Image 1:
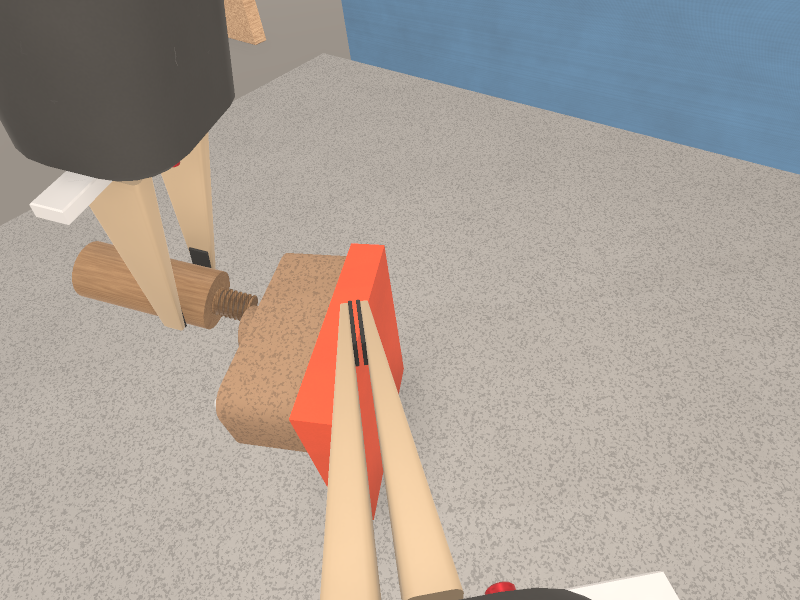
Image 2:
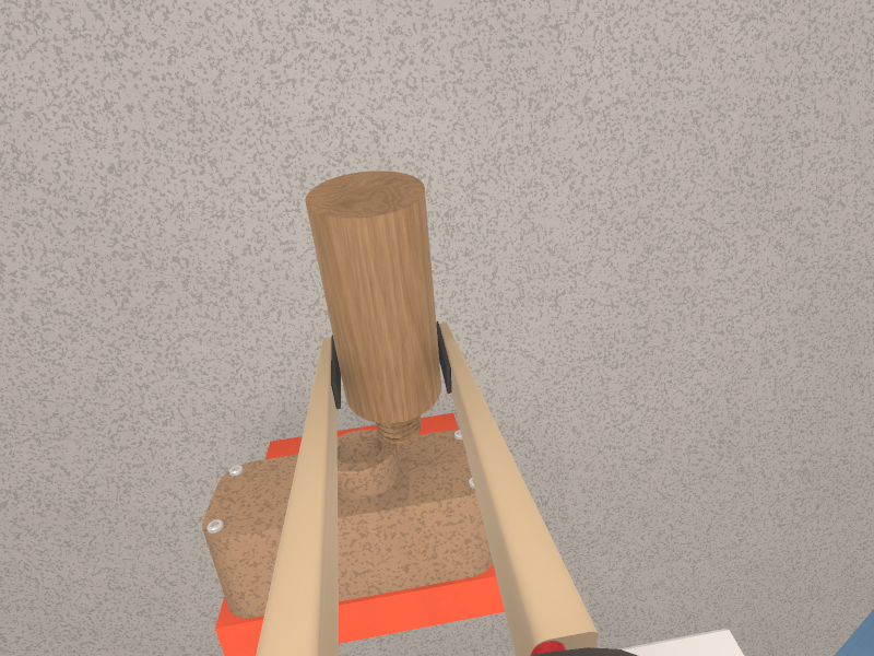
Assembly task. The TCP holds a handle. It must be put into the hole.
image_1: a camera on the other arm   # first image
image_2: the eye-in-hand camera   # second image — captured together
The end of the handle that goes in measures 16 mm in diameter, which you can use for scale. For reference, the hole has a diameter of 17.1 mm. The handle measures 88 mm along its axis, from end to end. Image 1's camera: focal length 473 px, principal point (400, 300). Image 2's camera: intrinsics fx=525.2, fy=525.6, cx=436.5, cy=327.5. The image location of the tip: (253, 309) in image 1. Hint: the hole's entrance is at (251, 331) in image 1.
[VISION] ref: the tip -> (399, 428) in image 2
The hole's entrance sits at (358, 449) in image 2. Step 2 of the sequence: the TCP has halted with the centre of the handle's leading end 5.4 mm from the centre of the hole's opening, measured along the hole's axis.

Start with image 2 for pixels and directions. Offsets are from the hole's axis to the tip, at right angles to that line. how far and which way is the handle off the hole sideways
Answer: 15.4 mm right
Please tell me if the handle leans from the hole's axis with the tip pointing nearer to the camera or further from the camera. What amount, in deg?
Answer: Further, 16°
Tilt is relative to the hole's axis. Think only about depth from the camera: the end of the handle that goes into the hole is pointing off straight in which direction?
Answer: Away from the camera
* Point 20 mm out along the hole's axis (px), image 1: (215, 328)
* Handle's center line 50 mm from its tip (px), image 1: (162, 286)
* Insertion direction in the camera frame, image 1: [0.98, 0.07, -0.18]
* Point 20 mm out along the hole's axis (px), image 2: (350, 400)
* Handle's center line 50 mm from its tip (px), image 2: (383, 313)
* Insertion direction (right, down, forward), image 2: [0.10, 0.93, 0.36]
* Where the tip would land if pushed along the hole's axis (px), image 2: (401, 440)
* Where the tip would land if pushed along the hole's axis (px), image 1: (262, 310)
